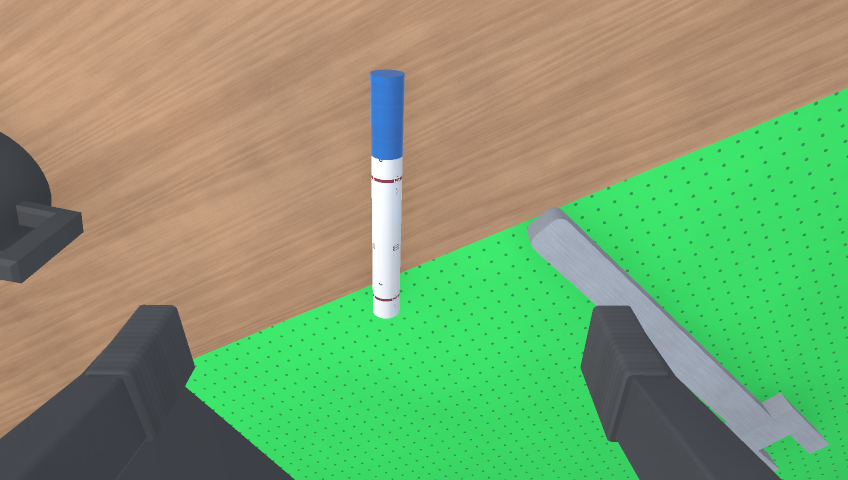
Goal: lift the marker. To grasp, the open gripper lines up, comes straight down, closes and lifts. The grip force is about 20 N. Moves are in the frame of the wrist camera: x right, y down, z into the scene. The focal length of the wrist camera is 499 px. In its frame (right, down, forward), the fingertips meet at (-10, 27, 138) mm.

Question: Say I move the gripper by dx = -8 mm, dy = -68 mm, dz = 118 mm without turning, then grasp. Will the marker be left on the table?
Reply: No.
